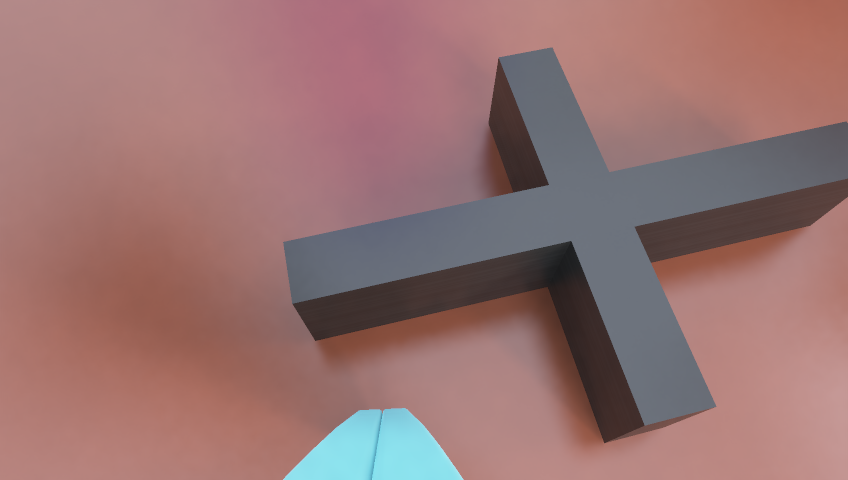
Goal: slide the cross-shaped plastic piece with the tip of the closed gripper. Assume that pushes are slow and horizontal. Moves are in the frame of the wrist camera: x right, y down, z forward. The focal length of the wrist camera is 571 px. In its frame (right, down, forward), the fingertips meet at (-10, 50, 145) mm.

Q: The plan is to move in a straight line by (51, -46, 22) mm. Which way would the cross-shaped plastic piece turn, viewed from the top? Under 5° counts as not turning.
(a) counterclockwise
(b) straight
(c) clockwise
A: b
